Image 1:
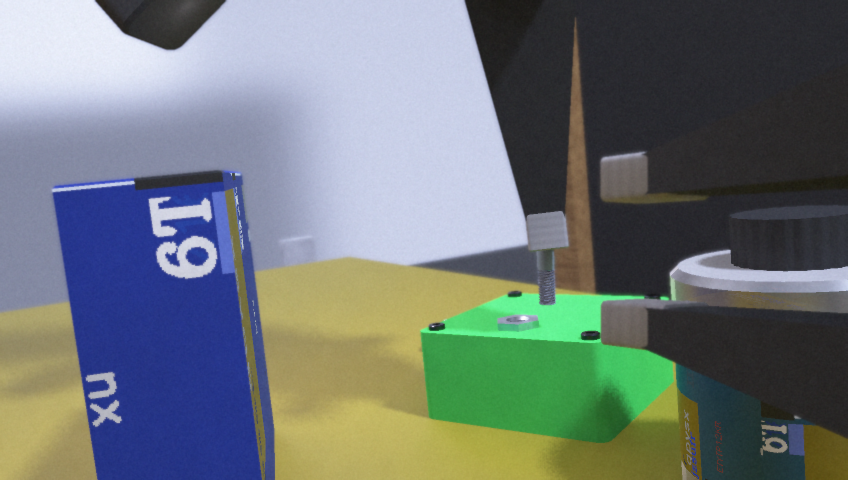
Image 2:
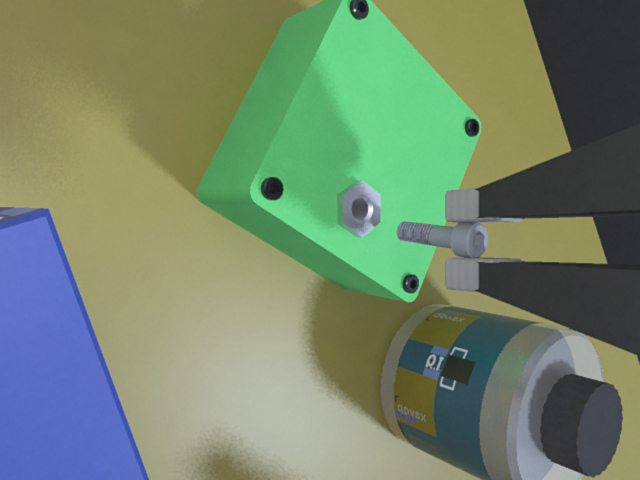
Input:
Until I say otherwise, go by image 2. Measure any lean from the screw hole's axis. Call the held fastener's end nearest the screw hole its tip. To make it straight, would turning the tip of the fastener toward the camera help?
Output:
No
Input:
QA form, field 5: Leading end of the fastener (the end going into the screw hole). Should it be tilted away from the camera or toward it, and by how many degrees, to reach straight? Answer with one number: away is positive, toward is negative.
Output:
2°
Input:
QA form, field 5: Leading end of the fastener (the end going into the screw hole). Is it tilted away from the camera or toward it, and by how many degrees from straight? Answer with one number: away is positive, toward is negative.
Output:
-2°
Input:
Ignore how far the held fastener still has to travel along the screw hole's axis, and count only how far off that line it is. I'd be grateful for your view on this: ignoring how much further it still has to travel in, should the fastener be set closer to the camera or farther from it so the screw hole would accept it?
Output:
closer
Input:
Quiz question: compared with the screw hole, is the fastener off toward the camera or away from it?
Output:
Away from it
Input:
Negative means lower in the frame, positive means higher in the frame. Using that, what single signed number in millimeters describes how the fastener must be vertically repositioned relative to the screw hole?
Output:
+6.0 mm
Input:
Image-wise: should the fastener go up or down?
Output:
Up
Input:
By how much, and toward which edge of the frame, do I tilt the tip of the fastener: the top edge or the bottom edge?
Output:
3° toward the bottom edge
